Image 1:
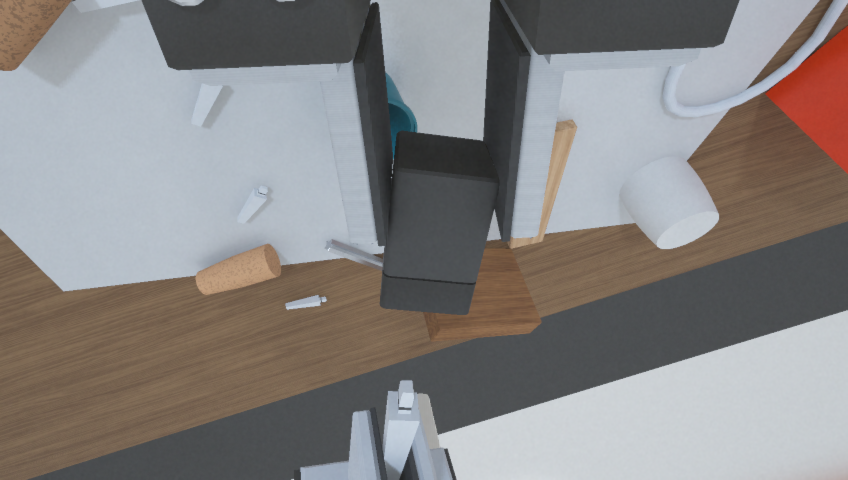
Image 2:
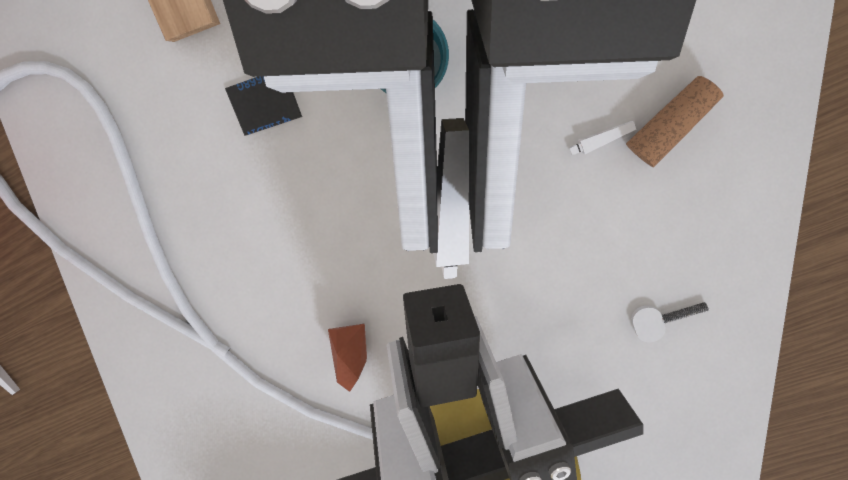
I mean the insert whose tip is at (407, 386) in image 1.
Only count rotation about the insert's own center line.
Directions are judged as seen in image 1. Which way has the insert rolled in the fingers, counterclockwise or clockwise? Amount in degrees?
clockwise, 9°
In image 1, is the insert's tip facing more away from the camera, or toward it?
toward
